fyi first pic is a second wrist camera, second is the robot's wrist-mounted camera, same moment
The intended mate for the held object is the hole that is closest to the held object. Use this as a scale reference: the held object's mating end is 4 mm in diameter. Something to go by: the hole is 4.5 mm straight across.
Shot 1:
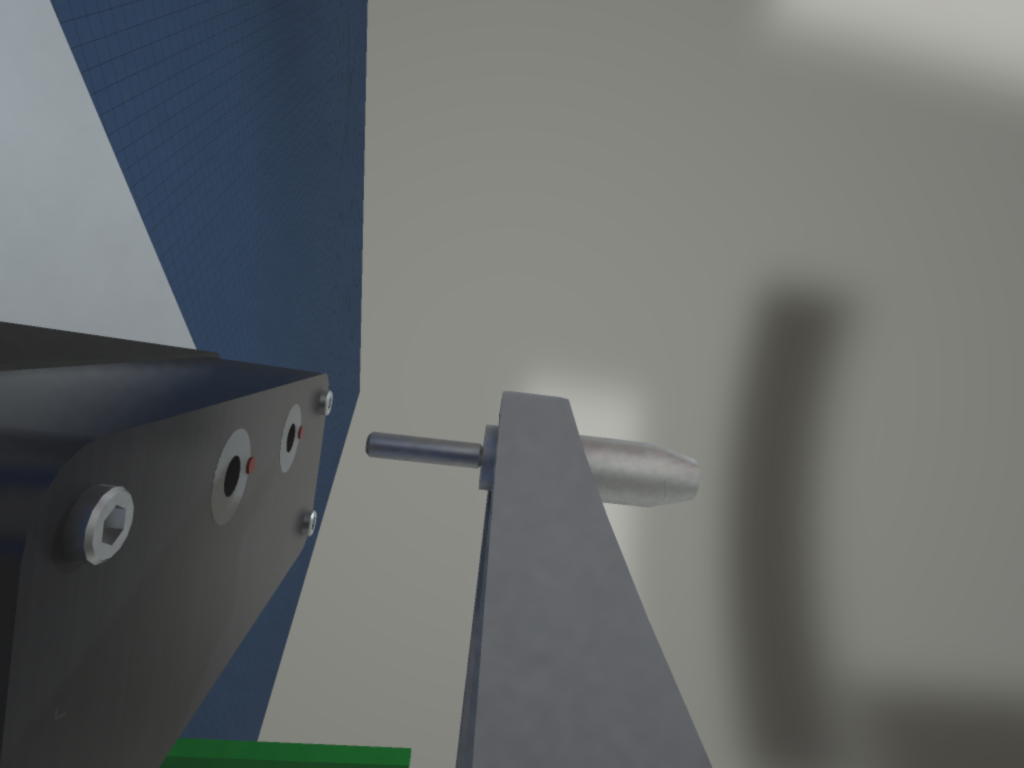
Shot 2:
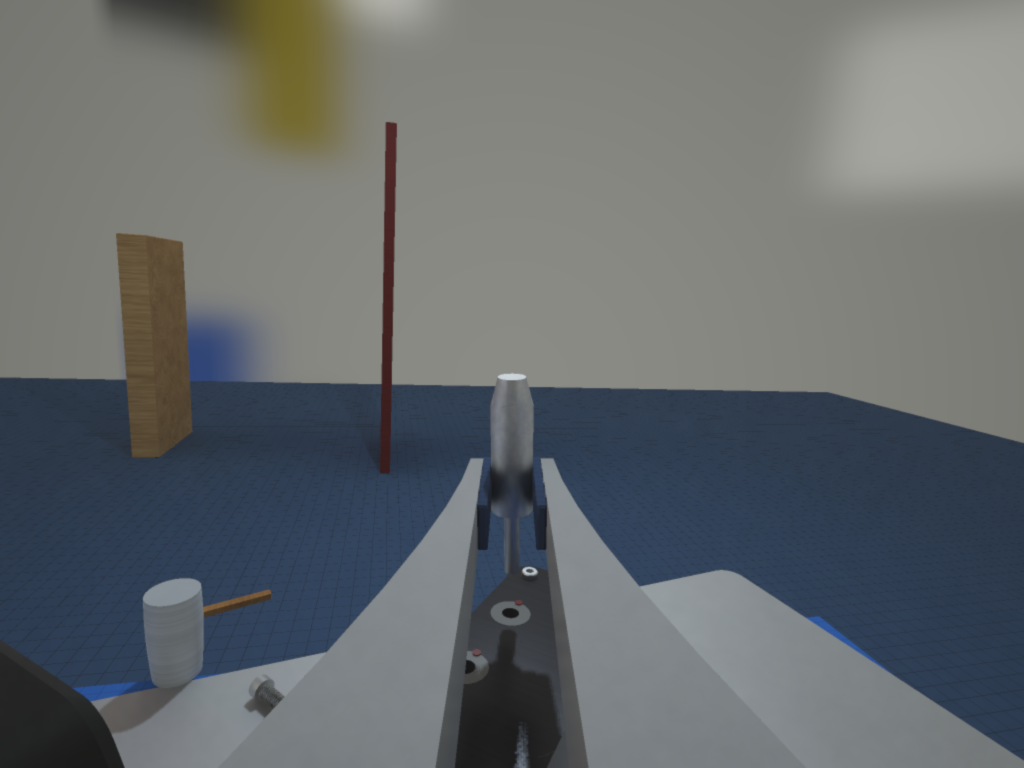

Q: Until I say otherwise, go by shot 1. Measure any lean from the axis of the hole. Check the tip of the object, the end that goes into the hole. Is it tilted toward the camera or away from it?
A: Away from it
